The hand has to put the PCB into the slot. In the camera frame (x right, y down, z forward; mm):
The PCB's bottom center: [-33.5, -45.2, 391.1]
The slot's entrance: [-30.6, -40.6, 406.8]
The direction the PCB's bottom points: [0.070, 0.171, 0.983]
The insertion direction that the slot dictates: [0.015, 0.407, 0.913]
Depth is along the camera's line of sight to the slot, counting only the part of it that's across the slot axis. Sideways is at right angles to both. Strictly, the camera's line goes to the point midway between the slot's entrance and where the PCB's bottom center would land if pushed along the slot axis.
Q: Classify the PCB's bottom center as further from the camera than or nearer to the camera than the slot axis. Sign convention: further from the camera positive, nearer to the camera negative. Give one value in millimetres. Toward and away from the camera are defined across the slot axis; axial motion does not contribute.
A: -1.7
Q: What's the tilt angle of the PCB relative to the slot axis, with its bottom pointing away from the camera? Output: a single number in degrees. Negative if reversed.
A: 13
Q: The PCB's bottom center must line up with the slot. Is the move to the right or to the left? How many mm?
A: 3.0 mm right
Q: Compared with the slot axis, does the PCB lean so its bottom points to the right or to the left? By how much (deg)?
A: 6° right
